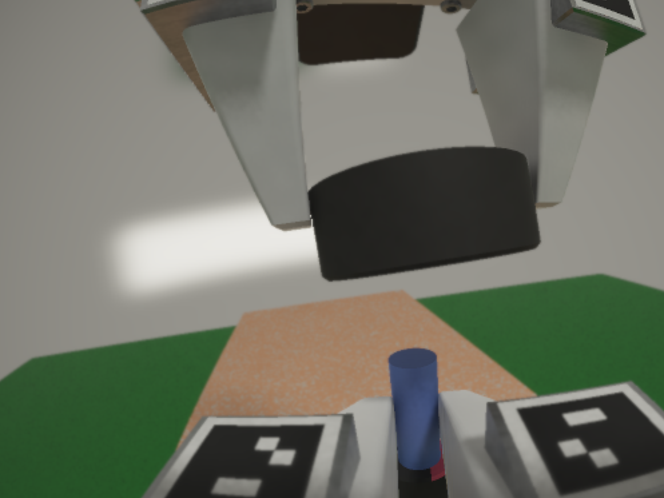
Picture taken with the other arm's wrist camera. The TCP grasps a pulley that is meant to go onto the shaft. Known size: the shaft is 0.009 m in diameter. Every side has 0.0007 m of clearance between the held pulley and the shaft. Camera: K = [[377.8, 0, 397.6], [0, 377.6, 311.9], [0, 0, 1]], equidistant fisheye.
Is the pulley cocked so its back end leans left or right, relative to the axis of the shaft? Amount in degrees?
Left, 5°

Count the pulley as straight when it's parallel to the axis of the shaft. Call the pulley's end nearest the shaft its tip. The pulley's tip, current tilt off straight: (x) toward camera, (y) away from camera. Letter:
x

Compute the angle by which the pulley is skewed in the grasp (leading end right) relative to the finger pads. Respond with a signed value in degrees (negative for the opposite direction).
3

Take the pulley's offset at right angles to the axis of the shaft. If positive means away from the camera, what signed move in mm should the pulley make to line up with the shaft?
+1 mm

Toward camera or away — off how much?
1 mm toward the camera.

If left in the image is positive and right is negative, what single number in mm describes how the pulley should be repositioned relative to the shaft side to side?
+4 mm

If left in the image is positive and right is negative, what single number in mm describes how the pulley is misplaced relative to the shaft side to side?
-4 mm

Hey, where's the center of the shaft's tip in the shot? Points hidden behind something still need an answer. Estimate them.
(412, 357)

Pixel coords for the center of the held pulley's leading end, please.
(431, 261)

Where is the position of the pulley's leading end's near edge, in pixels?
(435, 267)

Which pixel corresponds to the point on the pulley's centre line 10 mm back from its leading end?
(421, 202)

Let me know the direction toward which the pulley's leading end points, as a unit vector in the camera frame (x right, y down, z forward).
[0.17, 0.97, 0.16]

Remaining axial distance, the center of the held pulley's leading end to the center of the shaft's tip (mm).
18 mm

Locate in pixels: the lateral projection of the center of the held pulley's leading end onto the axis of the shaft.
(405, 262)

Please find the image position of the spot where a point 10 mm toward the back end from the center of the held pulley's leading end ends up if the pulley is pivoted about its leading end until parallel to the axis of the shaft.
(427, 201)

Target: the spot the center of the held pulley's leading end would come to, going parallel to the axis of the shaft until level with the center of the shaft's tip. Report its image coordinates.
(437, 359)
